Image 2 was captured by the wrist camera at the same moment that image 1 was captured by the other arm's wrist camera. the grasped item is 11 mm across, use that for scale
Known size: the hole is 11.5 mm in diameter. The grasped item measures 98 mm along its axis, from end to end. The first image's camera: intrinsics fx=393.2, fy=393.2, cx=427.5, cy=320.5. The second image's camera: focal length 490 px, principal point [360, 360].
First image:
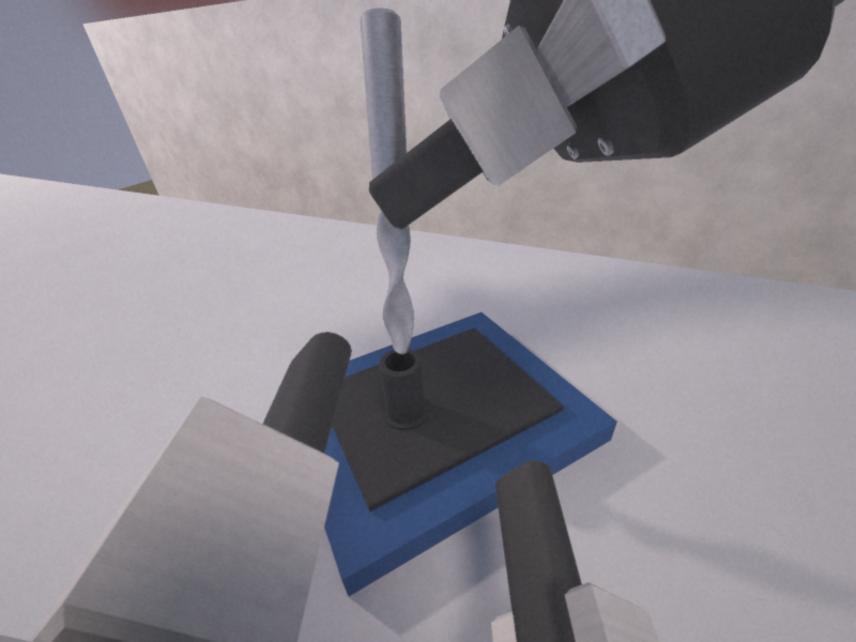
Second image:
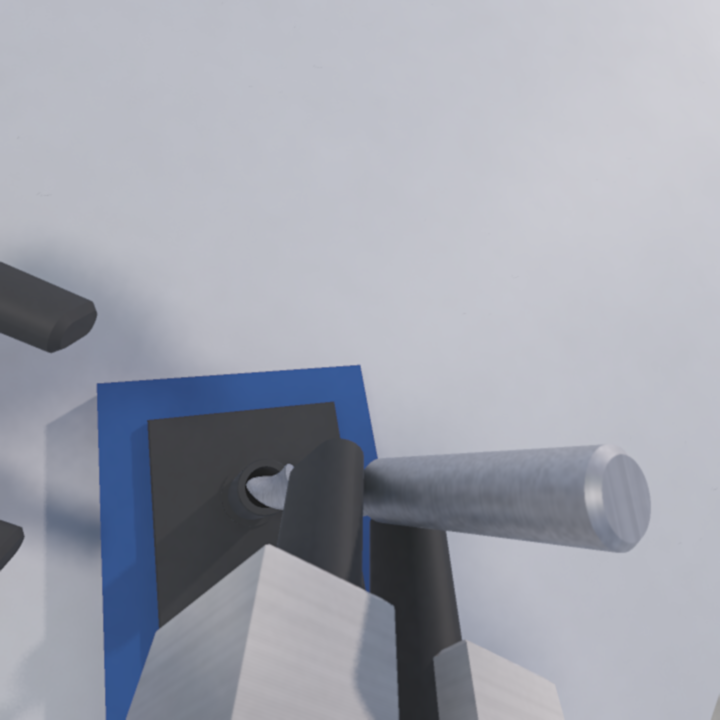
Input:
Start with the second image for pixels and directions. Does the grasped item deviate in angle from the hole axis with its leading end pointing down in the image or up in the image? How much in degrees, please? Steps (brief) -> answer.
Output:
Leading end at [266, 486]
50 mm back along its center line: [368, 489]
If it were straight, that would be at [312, 459]
The difference has a component of 26.8 px down in the image
At about 5.64 px/mm, that's 26.8 / 5.64 = 4.8 mm
Its back end leans asin(4.8 / 50) = 6° that way, so its leading end points up in the image
Final answer: 6° up
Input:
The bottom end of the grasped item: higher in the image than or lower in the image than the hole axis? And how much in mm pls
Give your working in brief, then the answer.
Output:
Leading end at [266, 486], hole at [265, 486]
Gap along the axis ≈ 7.1 mm
Pushed straight in, it lands at [261, 488]
Its miss has a component of 1.9 px down in the image
Scale that way ≈ 3.67 px/mm
Offset = 1.9 / 3.67 = 0.5 mm
Final answer: 0.5 mm lower
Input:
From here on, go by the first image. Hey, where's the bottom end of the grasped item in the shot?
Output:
[400, 347]
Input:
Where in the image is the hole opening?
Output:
[400, 361]
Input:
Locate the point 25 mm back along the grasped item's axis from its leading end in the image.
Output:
[396, 279]
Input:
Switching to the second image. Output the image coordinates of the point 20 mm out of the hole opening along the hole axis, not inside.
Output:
[279, 479]
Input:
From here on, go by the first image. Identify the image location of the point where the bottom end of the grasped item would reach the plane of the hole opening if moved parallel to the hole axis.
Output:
[402, 362]
